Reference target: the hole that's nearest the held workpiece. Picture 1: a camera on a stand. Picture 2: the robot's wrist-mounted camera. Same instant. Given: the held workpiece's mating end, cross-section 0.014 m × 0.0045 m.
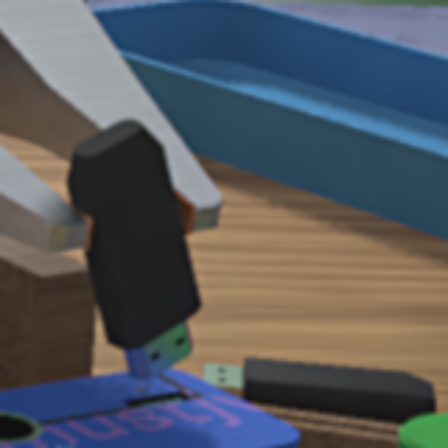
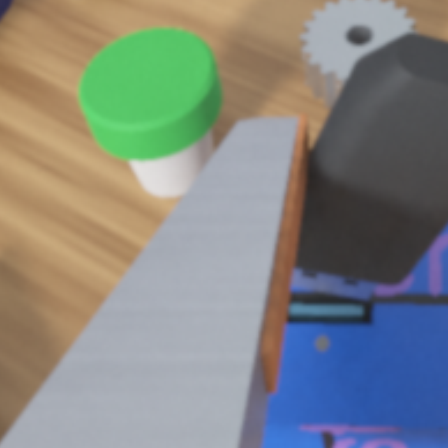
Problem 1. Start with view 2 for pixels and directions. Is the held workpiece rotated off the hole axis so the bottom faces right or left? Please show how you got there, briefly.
Bottom at (322, 277)
30 mm back along its center line: (393, 165)
If it were straight, that would be at (306, 158)
The difference has a component of 85.7 px right
At about 8.12 px/mm, that's 85.7 / 8.12 = 10.6 mm
Its top leans asin(10.6 / 30) = 21° that way, so its bottom points left
Final answer: Left
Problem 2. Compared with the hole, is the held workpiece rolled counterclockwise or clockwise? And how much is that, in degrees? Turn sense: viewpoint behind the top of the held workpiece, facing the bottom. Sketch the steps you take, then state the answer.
Across its bottom, its midline runs from (276, 268) to (367, 285)
Matched to the hole, that would run from (276, 267) to (367, 286)
So it's rolled about 1° counterclockwise
Final answer: 1 degree counterclockwise
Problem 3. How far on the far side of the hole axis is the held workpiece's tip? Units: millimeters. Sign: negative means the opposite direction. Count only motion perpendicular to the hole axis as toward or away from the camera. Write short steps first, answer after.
View 2: bottom at (322, 277), hole at (326, 307)
View 1: bottom at (164, 363), hole at (158, 399)
Let g be the gap along the axis, d the offset away from view 2's camera, and s the offset to the right in view 2
s ≈ 0.1 mm
In view 2 it looks 4.1 mm out along the axis: 0.42 g + 0.91 d = 4.1
In view 1 it looks 6.9 mm out along the axis: 0.94 g - 0.21 d - 0.27 s = 6.9
Solving: g = 7.6 mm, d = 1.0 mm
Final answer: 1.0
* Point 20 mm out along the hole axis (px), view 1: (166, 300)
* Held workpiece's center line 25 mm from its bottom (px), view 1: (137, 253)
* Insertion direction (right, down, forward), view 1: [-0.04, 0.98, 0.19]
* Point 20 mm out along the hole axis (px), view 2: (316, 239)
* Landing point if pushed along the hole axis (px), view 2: (326, 301)
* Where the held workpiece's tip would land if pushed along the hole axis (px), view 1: (162, 401)
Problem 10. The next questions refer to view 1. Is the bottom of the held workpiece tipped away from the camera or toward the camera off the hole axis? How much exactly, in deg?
14 degrees away
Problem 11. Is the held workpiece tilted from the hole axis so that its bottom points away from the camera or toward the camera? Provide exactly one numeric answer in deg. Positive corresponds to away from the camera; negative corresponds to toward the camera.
14
